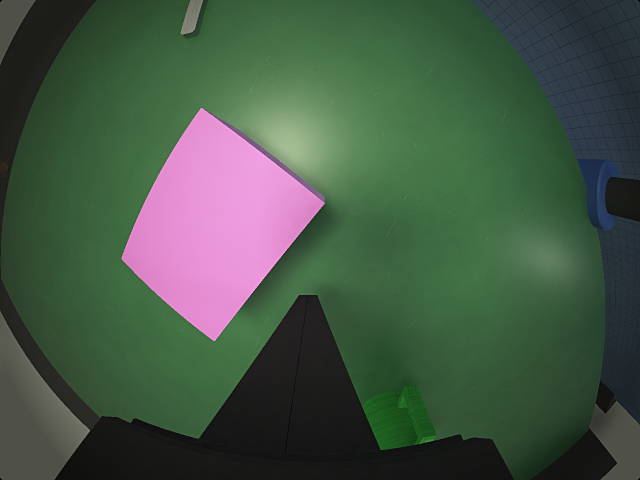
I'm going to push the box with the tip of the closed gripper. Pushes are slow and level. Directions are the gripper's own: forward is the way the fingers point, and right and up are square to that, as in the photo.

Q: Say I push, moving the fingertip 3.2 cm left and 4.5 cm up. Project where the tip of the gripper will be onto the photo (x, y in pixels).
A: (250, 227)

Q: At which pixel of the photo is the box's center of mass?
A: (221, 225)

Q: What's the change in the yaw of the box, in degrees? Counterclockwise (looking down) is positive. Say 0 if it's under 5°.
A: 16

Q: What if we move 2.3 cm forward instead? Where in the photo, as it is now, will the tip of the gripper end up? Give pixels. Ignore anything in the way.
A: (310, 284)

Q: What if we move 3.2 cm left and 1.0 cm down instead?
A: (259, 311)

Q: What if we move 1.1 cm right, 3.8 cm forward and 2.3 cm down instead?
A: (326, 303)
